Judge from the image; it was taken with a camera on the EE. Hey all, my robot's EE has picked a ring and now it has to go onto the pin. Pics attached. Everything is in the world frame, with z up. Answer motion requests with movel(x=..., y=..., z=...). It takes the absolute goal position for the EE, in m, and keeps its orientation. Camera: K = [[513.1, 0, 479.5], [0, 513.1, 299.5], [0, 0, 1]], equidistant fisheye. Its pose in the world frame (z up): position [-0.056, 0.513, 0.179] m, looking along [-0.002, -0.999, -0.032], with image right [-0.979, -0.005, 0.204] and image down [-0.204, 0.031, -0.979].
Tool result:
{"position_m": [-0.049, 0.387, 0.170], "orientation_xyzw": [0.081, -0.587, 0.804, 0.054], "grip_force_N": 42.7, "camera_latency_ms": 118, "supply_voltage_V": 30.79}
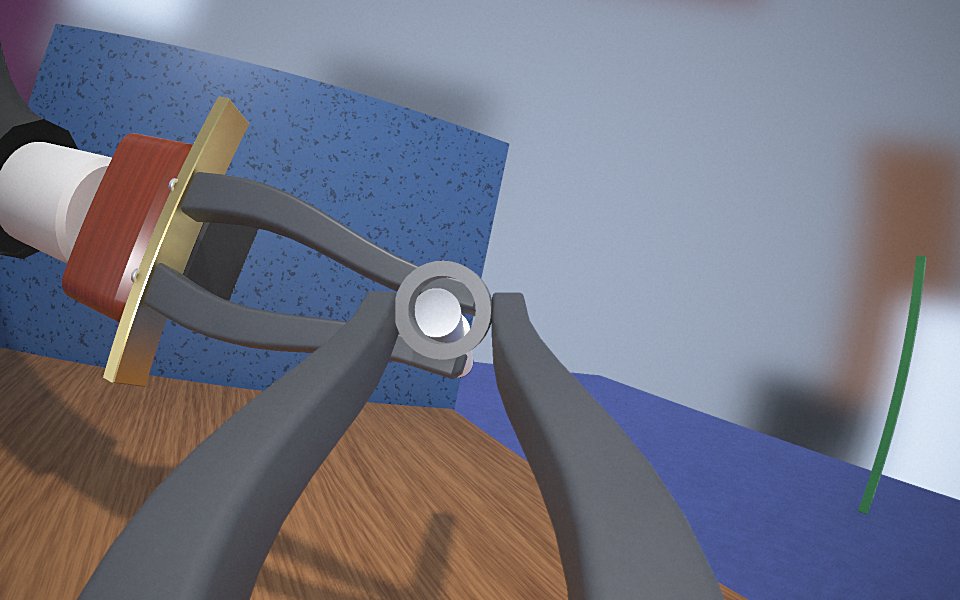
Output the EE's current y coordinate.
0.387
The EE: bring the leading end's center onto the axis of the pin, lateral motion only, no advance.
movel(x=-0.046, y=0.387, z=0.169)
